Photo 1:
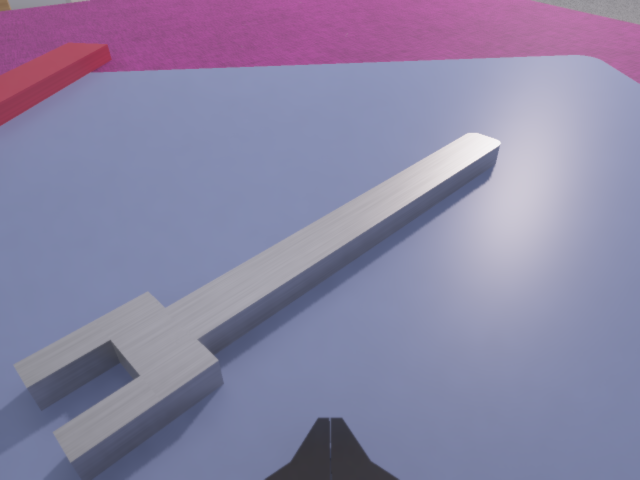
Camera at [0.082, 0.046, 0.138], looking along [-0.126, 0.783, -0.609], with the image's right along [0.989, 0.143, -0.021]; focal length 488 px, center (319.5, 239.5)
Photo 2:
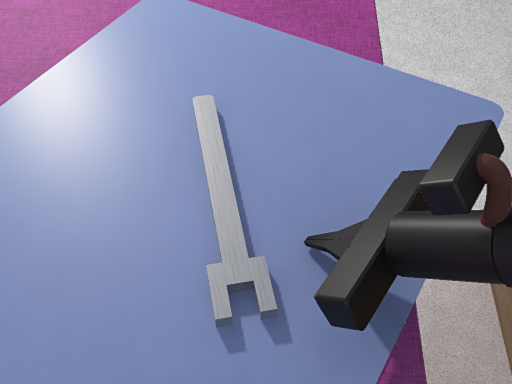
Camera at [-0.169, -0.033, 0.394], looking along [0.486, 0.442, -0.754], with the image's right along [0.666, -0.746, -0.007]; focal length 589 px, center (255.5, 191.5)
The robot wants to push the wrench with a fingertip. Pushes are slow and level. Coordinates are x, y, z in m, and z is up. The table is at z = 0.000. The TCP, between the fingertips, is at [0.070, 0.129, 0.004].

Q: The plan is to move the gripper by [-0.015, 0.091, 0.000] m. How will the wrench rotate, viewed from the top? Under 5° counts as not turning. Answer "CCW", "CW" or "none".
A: none

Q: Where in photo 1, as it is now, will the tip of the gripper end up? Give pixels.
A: [322, 237]

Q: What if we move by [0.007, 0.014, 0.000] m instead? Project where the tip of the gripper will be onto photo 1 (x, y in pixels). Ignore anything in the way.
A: [357, 386]
